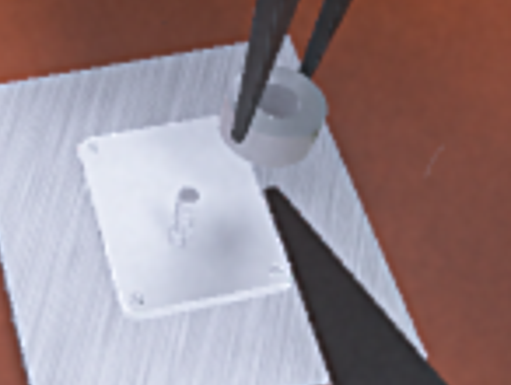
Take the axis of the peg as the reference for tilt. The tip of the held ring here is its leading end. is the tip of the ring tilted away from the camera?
no

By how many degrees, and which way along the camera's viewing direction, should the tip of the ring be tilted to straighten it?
6.5° away from the camera

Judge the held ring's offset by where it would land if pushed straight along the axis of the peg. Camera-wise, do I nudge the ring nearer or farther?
nearer

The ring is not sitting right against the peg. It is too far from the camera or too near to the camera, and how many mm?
Too far from the camera, by 26 mm.

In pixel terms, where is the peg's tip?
[188, 194]

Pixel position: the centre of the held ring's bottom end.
[266, 130]

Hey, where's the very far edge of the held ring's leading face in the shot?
[273, 97]

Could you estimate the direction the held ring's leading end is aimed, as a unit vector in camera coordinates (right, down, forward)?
[-0.09, 0.54, 0.83]

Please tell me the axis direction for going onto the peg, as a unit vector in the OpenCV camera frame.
[-0.01, 0.46, 0.89]

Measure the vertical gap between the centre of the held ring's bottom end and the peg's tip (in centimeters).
0.9 cm

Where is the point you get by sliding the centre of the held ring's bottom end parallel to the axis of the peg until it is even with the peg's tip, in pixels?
[261, 146]

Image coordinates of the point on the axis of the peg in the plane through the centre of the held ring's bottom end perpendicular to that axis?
[191, 179]
